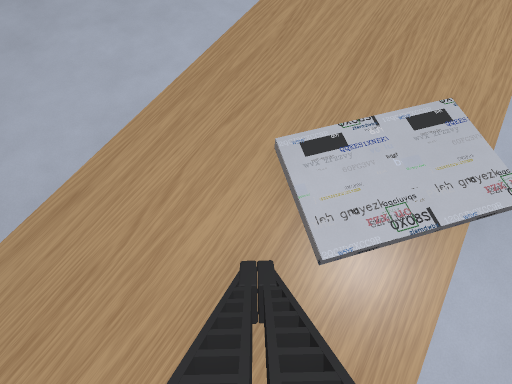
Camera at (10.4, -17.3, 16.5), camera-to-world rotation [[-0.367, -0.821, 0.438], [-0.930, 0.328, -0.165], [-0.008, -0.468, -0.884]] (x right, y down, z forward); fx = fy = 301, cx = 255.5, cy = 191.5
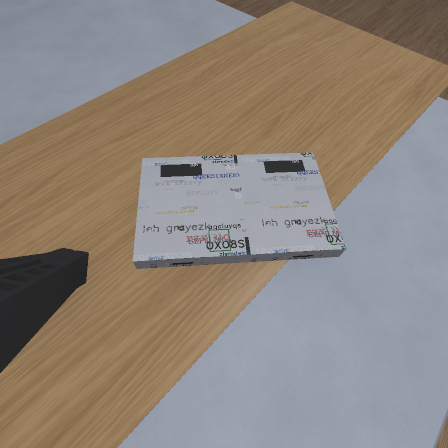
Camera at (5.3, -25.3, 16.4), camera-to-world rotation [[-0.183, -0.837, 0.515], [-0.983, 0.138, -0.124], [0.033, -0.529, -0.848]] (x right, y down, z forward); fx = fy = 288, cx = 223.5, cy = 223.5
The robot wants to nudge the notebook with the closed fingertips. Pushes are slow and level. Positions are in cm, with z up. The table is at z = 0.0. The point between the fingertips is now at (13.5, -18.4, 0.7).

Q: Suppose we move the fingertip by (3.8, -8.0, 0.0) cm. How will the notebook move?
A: It slides, and turns clockwise by about 10° (seen from above).

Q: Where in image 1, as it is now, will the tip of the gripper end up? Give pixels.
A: (355, 170)

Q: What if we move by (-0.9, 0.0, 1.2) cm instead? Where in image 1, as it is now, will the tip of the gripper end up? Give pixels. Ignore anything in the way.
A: (264, 291)

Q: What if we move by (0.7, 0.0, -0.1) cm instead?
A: (252, 265)

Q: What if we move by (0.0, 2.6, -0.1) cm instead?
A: (208, 297)

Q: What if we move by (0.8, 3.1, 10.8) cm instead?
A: (88, 176)
